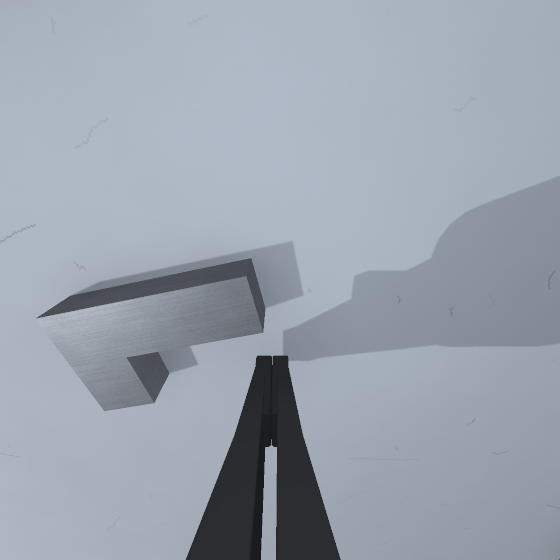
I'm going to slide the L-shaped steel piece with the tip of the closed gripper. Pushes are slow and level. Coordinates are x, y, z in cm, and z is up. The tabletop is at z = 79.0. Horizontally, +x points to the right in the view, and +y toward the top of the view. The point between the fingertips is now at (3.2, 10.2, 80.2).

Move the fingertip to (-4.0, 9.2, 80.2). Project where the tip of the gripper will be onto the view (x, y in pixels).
(113, 388)

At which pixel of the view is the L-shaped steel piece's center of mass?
(151, 328)

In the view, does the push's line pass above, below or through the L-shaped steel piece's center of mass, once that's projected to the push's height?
Below it

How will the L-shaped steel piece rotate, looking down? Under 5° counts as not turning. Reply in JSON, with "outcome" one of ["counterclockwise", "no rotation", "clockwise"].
{"outcome": "clockwise"}

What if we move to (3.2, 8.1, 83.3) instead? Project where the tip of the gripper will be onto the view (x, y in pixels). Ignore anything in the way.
(271, 479)

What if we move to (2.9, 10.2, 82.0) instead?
(263, 407)

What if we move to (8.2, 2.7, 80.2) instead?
(364, 472)

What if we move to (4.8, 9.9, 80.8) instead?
(311, 387)

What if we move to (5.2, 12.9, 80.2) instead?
(324, 317)

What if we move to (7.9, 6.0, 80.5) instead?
(369, 440)

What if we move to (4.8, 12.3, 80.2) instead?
(312, 330)
